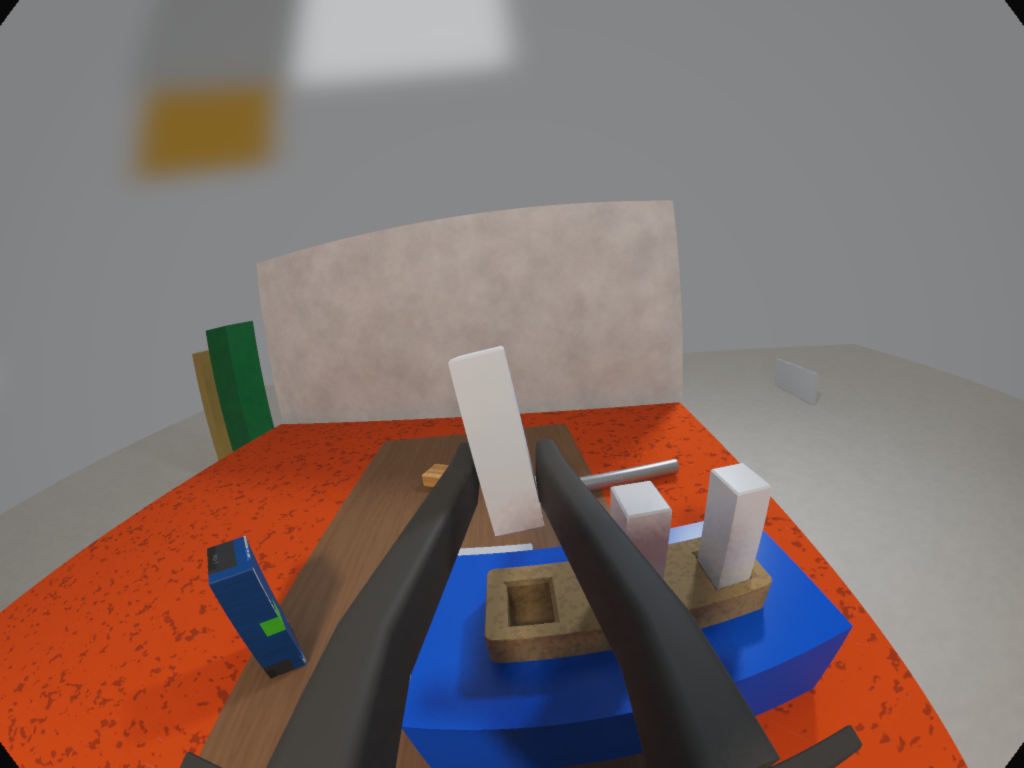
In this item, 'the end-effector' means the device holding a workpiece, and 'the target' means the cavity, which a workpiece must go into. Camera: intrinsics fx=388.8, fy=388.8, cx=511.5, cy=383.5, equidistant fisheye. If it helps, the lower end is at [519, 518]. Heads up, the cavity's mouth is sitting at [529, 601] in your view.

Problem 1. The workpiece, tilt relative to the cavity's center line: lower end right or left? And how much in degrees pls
right, 8°
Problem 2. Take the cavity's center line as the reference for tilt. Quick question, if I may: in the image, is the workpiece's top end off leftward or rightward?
It is off 8° leftward.
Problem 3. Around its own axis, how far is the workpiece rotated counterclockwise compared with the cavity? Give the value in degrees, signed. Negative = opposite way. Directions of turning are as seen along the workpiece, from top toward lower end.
0
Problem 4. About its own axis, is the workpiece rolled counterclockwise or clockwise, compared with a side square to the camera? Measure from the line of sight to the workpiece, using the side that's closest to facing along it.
clockwise
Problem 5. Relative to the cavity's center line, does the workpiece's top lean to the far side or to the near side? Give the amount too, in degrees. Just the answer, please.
far side, 7°
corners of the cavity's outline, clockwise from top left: [506, 584], [548, 580], [555, 619], [507, 624]
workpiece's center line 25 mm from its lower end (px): [504, 459]
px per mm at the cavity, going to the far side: 1.5
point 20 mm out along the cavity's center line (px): [525, 569]
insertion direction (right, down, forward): [0.10, 0.97, 0.24]
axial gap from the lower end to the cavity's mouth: 46.9 mm
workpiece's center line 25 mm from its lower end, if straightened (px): [513, 460]
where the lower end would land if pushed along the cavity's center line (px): [528, 601]
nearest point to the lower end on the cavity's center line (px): [520, 518]
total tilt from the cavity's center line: 10°
